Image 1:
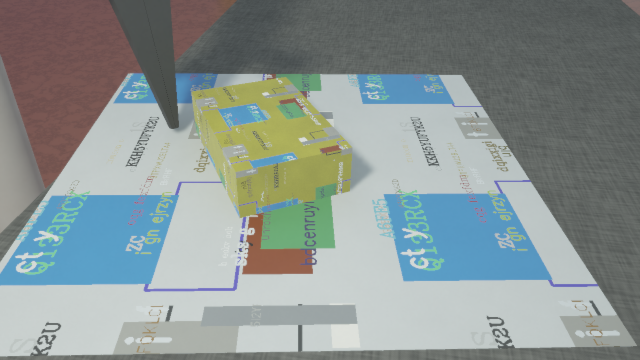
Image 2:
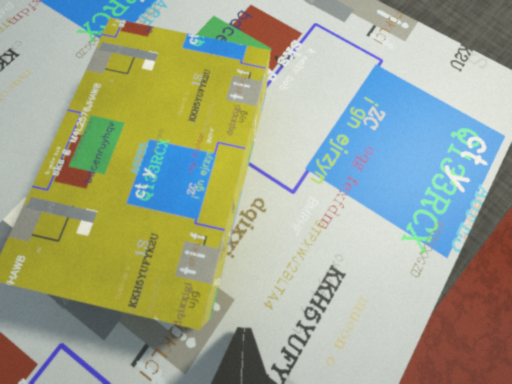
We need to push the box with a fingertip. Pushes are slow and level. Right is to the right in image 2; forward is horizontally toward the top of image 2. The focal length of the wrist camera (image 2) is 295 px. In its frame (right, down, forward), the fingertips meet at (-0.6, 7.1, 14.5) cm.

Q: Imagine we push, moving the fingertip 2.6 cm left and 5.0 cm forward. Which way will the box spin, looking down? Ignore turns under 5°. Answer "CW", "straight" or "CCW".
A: CW
